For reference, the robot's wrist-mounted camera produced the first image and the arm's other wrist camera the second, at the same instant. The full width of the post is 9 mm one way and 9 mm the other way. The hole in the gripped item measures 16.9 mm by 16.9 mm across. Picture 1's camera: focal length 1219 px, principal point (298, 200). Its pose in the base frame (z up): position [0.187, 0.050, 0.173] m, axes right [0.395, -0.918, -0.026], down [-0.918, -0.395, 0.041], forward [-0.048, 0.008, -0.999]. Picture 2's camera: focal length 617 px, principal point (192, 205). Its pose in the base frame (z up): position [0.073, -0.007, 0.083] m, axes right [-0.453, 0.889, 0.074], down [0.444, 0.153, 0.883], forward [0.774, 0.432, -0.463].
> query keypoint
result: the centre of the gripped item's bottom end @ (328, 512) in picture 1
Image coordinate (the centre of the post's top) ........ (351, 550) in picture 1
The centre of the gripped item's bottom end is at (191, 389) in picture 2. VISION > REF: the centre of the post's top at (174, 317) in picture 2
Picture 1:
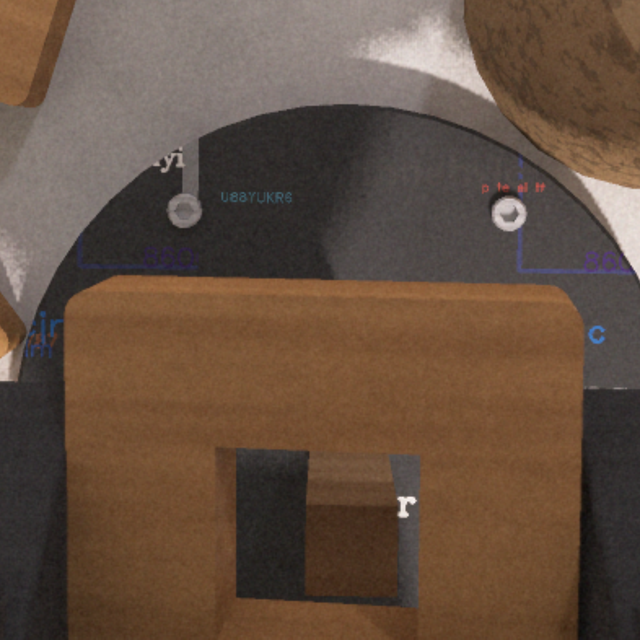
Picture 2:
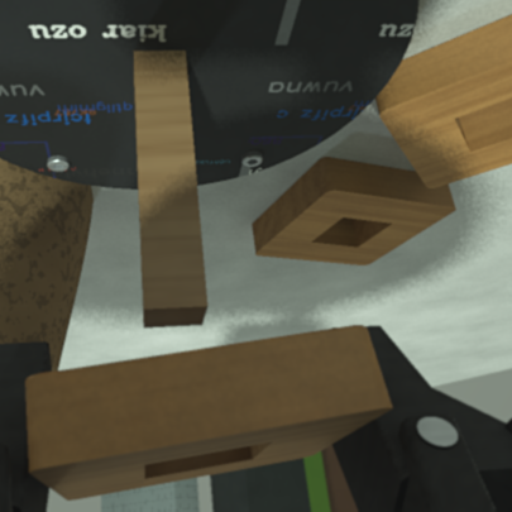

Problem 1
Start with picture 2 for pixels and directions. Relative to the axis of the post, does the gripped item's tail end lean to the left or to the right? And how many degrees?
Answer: right, 5.8°
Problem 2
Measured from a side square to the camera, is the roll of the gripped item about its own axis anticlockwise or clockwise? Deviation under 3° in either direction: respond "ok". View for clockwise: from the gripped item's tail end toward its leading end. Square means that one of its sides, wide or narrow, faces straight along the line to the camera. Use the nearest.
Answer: clockwise
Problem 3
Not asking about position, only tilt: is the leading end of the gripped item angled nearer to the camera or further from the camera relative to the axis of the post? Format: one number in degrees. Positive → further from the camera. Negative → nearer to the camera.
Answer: 1.2
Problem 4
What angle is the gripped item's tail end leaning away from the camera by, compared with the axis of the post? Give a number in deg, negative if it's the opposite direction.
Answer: -1.2
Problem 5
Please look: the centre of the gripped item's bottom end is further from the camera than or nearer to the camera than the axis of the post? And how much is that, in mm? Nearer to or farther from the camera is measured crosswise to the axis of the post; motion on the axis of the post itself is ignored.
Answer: further, 6.7 mm
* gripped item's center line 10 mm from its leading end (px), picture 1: (315, 551)
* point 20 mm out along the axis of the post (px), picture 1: (355, 631)
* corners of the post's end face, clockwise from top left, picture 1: (305, 504), (398, 506), (397, 597), (305, 595)
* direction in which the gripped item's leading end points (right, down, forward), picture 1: [0.12, -0.07, 0.99]
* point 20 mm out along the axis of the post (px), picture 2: (183, 465)
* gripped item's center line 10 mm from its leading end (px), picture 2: (203, 460)
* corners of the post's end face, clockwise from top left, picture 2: (143, 309), (207, 306), (202, 325), (143, 328)
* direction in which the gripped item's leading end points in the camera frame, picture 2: [-0.17, -0.86, 0.48]
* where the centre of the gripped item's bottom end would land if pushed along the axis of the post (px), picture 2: (187, 329)
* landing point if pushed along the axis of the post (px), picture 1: (328, 484)
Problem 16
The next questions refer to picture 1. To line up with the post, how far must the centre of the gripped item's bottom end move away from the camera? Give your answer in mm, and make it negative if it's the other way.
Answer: 6.6
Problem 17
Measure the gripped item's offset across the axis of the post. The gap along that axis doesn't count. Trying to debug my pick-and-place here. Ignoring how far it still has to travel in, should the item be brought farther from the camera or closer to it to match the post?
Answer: Farther
